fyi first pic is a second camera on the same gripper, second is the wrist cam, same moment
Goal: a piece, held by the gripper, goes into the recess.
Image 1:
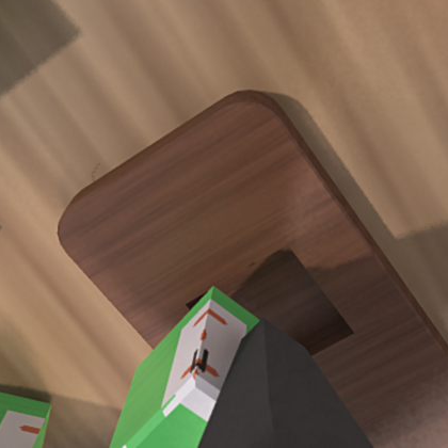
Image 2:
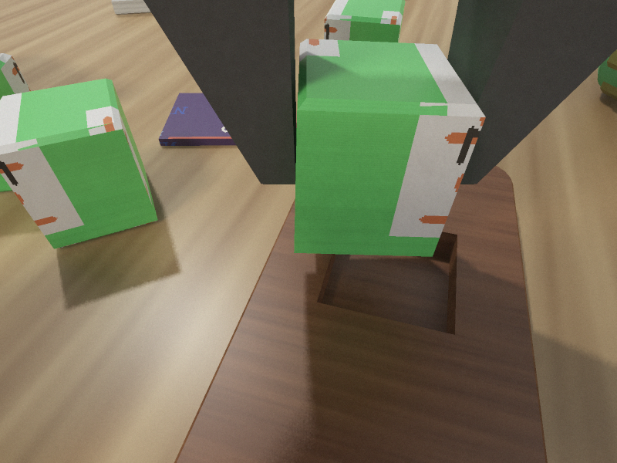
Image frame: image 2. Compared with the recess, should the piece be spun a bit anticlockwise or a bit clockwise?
clockwise
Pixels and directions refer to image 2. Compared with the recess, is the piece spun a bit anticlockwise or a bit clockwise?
anticlockwise
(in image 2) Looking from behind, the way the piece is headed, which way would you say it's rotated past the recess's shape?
Counterclockwise.
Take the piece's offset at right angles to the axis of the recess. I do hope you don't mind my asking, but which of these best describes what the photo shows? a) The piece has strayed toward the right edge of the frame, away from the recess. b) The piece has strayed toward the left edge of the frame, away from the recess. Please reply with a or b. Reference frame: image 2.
b
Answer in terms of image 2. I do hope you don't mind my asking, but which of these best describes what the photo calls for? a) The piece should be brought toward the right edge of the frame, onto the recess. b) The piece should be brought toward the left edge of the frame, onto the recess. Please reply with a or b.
a
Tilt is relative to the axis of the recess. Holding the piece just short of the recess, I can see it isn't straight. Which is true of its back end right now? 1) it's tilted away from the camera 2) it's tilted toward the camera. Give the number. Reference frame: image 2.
1
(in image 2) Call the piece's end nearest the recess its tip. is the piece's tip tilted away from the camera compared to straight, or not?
no
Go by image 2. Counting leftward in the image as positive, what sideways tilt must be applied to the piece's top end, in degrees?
1.7°
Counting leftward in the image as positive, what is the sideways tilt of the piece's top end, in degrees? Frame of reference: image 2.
-1.7°
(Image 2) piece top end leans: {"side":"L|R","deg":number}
{"side":"R","deg":1.7}
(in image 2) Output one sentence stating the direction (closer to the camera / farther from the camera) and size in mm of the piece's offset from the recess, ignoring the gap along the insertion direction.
The piece is 2.6 mm farther from the camera.
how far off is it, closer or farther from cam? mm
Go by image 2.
farther, 2.6 mm
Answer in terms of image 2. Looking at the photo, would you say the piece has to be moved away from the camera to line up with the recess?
No
